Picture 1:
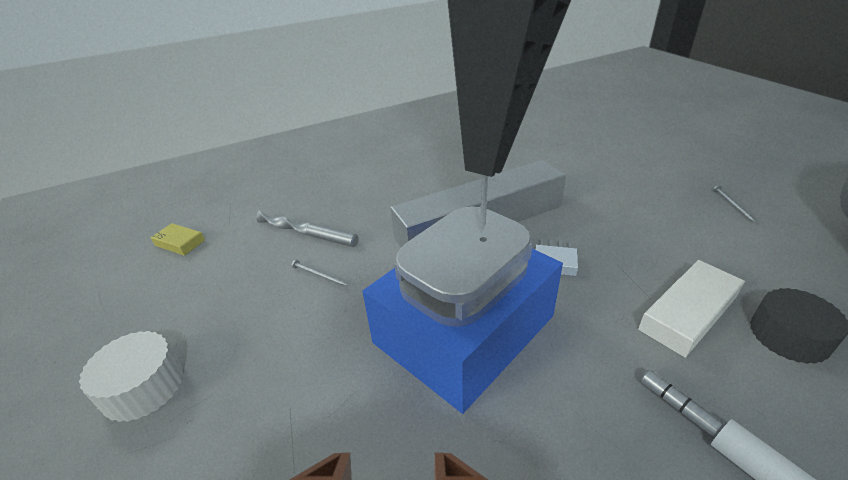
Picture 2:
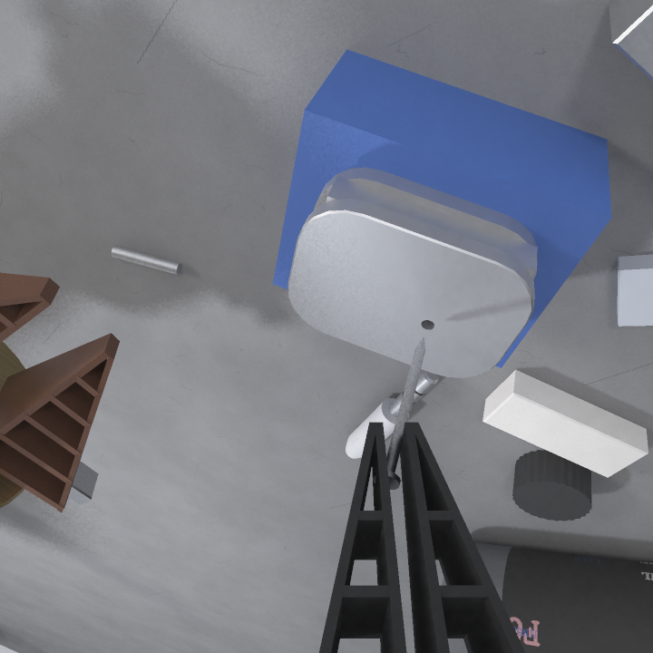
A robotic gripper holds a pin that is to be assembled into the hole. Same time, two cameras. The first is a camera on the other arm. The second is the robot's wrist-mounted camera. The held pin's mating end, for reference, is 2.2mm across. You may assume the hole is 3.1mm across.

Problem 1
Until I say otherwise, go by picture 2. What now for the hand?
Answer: It's lined up and straight, so guide it straight in.
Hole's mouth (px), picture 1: (483, 239)
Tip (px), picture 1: (482, 230)
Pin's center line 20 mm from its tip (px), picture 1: (484, 187)
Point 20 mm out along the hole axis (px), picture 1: (484, 197)
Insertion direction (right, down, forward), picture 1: [0.05, 0.78, 0.62]
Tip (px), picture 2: (423, 338)
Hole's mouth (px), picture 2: (427, 325)
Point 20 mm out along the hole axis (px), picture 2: (410, 392)
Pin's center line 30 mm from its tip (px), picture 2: (394, 451)
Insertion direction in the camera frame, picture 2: [0.29, -0.70, 0.66]
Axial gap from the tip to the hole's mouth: 4 mm
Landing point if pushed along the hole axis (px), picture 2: (426, 324)
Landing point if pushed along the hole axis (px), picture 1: (482, 239)
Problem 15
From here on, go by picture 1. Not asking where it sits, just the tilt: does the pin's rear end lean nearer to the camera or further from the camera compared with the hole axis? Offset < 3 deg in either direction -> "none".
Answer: none
